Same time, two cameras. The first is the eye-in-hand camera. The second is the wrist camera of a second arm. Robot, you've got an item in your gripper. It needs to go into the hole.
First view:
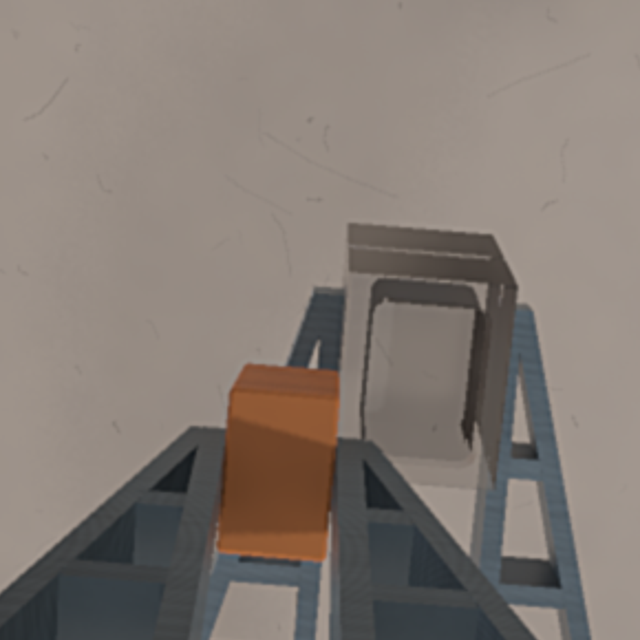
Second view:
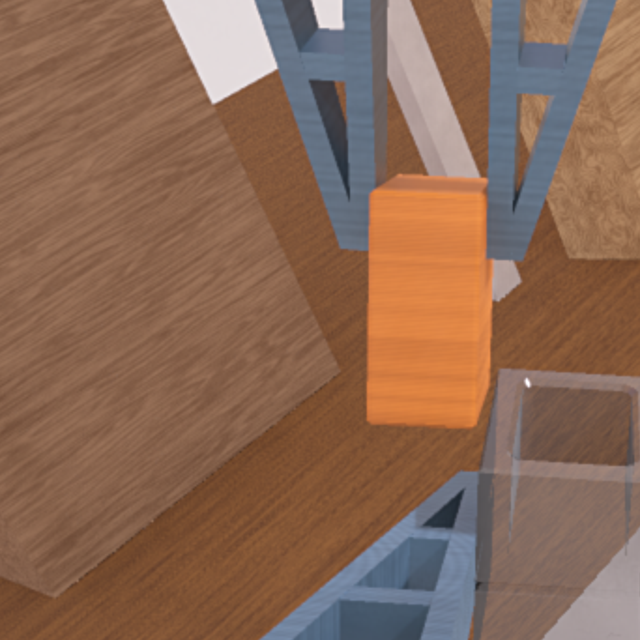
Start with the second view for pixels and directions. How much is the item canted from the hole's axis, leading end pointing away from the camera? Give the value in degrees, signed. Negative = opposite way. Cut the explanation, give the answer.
-11
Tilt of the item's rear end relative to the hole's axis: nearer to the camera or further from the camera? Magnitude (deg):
11 deg further
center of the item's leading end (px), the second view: (431, 405)
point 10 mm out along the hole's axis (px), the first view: (427, 409)
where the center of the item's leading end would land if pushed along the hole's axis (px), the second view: (430, 438)
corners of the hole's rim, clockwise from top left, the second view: (523, 380), (632, 386), (634, 464), (511, 456)
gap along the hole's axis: 4.5 mm
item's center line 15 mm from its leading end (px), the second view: (434, 281)
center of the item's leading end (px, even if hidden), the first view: (285, 438)
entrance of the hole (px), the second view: (575, 419)
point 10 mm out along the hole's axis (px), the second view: (580, 347)
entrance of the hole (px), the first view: (423, 384)
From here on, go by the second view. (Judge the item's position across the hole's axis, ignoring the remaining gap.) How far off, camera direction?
6.3 mm too close to the camera.
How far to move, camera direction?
6.3 mm away from the camera.
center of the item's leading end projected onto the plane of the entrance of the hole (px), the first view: (286, 426)
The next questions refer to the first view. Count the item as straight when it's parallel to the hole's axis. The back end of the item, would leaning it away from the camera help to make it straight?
Yes
